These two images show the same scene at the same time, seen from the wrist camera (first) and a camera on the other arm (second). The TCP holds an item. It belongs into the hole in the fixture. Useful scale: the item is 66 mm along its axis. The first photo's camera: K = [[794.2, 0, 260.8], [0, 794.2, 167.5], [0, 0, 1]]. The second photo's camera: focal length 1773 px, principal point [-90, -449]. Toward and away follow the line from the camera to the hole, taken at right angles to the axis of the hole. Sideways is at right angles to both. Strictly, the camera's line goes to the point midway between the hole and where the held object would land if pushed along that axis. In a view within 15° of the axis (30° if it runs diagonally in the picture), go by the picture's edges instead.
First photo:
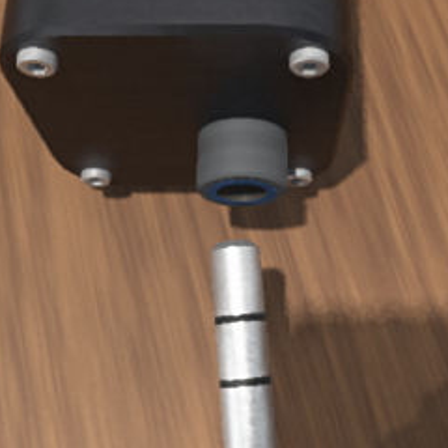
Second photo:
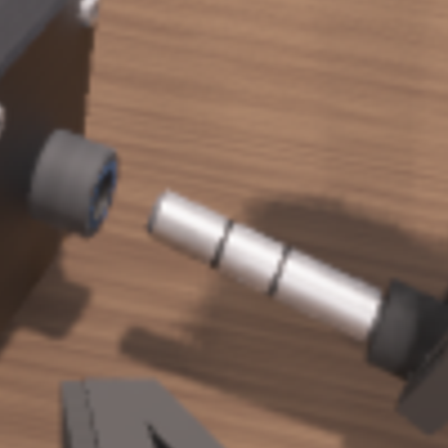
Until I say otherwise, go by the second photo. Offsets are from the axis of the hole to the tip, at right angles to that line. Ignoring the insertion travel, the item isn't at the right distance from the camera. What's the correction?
Move it farther from the camera.
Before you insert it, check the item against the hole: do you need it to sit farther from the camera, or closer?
Farther
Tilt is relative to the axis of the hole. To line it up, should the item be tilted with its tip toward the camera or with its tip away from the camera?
Tilt it 10.2° with its tip away from the camera.
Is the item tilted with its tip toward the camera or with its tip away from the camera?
It's tilted 10.2° with its tip toward the camera.
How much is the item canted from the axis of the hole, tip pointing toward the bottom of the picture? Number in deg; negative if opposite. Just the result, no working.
-4.8
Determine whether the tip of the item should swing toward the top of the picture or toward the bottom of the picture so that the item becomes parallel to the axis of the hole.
down
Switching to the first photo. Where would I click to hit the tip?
[234, 242]
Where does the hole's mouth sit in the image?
[242, 192]
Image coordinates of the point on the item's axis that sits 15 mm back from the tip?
[244, 364]
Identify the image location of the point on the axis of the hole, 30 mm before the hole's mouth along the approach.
[239, 433]
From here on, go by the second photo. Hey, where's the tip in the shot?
[152, 211]
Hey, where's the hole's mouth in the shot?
[103, 194]
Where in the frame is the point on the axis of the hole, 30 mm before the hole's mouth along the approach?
[327, 279]
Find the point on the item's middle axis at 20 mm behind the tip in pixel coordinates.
[301, 282]
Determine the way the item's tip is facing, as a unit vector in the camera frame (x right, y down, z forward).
[-0.89, -0.33, 0.30]
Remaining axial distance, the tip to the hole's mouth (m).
0.0072 m
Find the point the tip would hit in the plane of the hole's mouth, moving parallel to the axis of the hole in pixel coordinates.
[101, 192]
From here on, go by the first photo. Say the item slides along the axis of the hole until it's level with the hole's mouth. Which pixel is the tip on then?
[234, 189]
